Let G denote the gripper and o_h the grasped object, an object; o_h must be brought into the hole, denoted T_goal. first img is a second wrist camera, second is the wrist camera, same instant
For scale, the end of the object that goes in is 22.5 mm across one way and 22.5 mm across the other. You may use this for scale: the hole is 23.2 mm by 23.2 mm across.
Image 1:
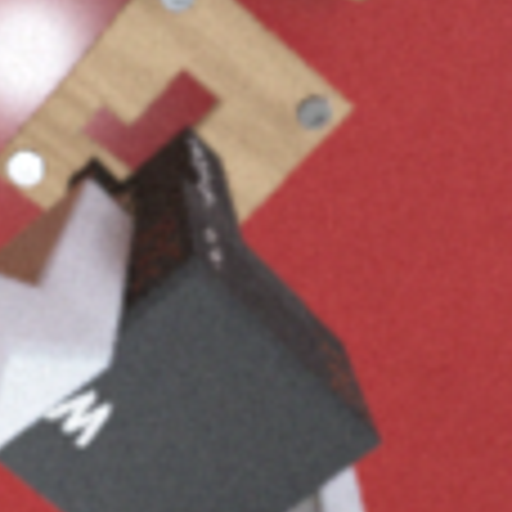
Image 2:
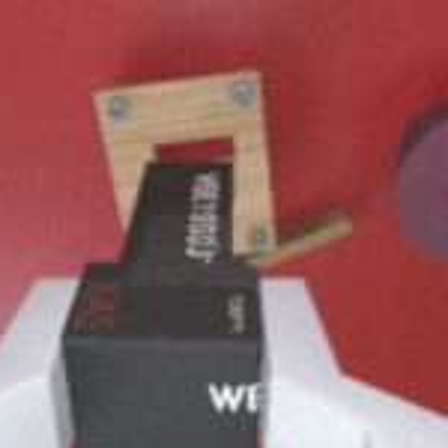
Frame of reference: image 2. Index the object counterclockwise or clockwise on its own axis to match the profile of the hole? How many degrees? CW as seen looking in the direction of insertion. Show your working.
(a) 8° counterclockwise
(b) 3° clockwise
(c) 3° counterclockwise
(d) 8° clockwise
Across its tip, its midline runs from (148, 199) to (233, 200)
Matched to the hole, that would run from (148, 204) to (232, 195)
So it's rolled about 8° clockwise
Answer: a
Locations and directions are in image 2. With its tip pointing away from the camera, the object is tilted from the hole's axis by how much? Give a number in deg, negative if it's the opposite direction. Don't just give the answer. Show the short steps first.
Tip at (190, 200)
50 mm back along its center line: (176, 317)
If it were straight, that would be at (180, 307)
The difference has a component of 11.0 px away from the camera
At about 4.14 px/mm, that's 11.0 / 4.14 = 2.7 mm
Its back end leans asin(2.7 / 50) = 3° that way, so its tip points towards the camera
Answer: -3
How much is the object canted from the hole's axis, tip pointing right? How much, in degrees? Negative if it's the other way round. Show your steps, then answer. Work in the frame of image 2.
Tip at (190, 200)
50 mm back along its center line: (176, 317)
If it were straight, that would be at (180, 307)
The difference has a component of 3.9 px left
At about 5.03 px/mm, that's 3.9 / 5.03 = 0.8 mm
Its back end leans asin(0.8 / 50) = 1° that way, so its tip points right
Answer: 1
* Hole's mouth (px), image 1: (162, 128)
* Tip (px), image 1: (157, 182)
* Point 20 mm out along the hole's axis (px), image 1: (161, 166)
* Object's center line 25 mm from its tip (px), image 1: (163, 242)
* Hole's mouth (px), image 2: (198, 177)
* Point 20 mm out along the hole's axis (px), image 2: (196, 207)
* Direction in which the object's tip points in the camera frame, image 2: [0.03, -0.52, 0.85]
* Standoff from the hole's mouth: 20.5 mm
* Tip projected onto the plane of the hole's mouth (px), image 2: (193, 170)
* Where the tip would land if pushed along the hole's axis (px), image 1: (159, 141)
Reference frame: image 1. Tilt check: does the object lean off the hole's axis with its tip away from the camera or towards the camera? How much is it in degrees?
1° away
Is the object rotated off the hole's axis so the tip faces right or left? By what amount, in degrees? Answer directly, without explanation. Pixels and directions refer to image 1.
3° left
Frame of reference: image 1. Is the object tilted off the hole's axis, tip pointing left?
Yes
